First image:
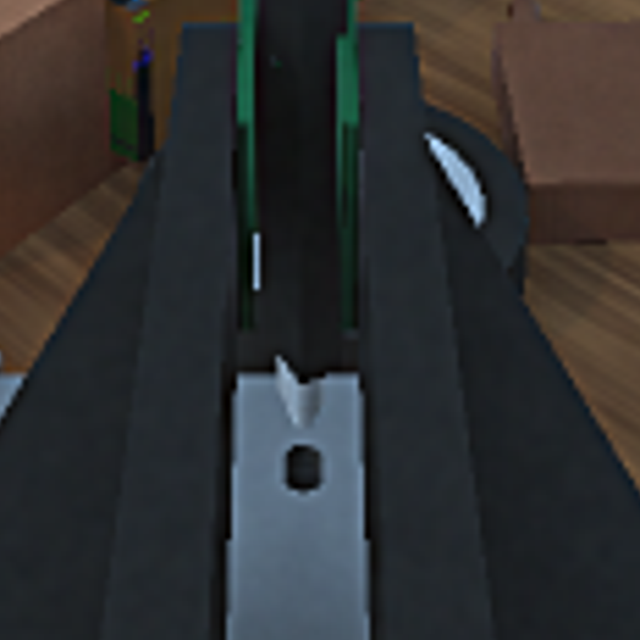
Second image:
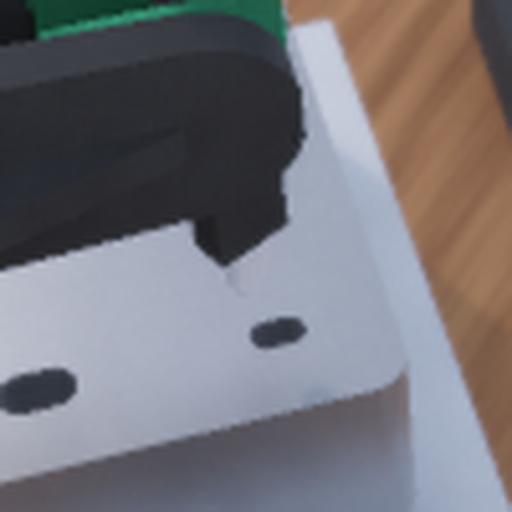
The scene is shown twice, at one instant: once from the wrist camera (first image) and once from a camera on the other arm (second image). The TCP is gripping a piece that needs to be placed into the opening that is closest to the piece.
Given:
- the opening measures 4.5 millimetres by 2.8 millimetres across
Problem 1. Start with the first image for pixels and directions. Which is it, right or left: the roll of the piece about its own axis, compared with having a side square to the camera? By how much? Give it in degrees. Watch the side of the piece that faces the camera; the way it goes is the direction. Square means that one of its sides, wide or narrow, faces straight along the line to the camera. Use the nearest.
Hard to tell from this view: probably between 16° right and 48° right. A closer look or another angle would help.

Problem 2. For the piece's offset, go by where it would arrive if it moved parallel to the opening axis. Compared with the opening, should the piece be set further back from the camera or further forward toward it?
Further back

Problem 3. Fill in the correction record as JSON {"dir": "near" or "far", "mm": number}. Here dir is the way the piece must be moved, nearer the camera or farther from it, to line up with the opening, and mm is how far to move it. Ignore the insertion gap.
{"dir": "far", "mm": 1.6}

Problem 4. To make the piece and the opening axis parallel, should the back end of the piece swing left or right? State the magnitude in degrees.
0°

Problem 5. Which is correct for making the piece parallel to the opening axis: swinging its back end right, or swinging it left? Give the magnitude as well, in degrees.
0°

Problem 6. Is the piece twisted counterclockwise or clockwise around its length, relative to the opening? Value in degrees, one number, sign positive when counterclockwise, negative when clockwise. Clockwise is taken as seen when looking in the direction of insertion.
27

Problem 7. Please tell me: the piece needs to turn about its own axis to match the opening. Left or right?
Left

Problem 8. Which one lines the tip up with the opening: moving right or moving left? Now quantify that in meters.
0.0002 m right

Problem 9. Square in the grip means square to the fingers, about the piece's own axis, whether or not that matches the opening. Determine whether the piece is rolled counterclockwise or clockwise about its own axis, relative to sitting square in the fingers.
Counterclockwise

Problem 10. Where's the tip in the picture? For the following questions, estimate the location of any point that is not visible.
[300, 421]

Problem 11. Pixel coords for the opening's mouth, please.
[303, 467]

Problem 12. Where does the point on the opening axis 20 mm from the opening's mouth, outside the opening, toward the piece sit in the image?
[303, 237]

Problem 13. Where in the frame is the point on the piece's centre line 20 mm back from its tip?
[300, 182]

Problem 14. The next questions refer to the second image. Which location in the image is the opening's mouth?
[277, 332]

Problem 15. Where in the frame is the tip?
[250, 289]

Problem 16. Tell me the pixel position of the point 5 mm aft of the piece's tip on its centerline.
[243, 246]

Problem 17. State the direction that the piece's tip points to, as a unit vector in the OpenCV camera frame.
[0.02, 0.63, 0.78]

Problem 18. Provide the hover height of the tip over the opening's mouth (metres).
0.0057

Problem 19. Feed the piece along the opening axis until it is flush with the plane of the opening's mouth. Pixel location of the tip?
[257, 335]

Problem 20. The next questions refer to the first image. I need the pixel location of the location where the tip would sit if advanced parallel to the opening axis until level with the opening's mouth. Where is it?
[300, 484]

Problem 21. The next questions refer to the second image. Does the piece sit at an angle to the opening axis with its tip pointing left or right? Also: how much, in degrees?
0°
